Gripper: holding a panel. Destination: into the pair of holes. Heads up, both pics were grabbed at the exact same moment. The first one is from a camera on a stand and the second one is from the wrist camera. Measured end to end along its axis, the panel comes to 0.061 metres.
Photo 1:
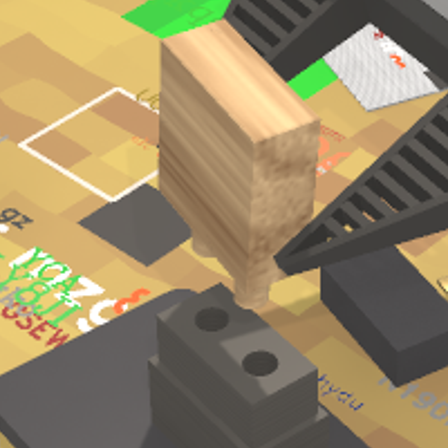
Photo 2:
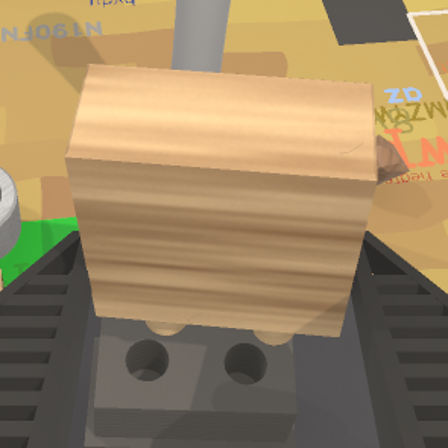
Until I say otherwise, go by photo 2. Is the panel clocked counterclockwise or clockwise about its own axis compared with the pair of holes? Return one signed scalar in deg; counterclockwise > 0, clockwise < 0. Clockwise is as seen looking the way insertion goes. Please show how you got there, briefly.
Across its tip, its midline runs from (145, 314) to (295, 327)
Matched to the pair of holes, that would run from (144, 320) to (295, 320)
So it's rolled about 5° clockwise
Answer: -5

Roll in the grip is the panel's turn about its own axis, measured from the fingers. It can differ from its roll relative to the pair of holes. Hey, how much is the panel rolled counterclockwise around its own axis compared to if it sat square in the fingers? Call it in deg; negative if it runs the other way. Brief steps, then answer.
Across its tip, its midline runs from (145, 314) to (295, 327)
Square in the fingers, that would run from (144, 320) to (295, 320)
So it's rolled about 5° clockwise
Answer: -5

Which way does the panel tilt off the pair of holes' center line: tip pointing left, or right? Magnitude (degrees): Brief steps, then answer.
Tip at (220, 320)
50 mm back along its center line: (223, 165)
If it were straight, that would be at (250, 163)
The difference has a component of 26.6 px left
At about 6.73 px/mm, that's 26.6 / 6.73 = 4.0 mm
Its tail end leans asin(4.0 / 50) = 5° that way, so its tip points right
Answer: 5 degrees right

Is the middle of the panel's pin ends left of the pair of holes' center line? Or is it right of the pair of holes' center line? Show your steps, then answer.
Tip at (220, 320), pair of holes at (196, 361)
Gap along the axis ≈ 19.9 mm
Pushed straight in, it lands at (211, 365)
Its miss has a component of 15.0 px right
Scale that way ≈ 4.84 px/mm
Offset = 15.0 / 4.84 = 3.1 mm
Answer: Right

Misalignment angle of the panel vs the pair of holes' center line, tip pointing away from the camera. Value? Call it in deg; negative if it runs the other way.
1
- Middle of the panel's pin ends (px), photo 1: (229, 272)
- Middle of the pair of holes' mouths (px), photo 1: (235, 341)
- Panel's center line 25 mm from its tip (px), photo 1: (233, 196)
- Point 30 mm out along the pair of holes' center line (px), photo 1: (233, 248)
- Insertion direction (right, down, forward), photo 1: [-0.02, 0.83, 0.56]
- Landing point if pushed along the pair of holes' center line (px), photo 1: (231, 333)

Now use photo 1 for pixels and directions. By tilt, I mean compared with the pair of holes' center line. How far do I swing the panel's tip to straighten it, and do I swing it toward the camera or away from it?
4°, toward the camera
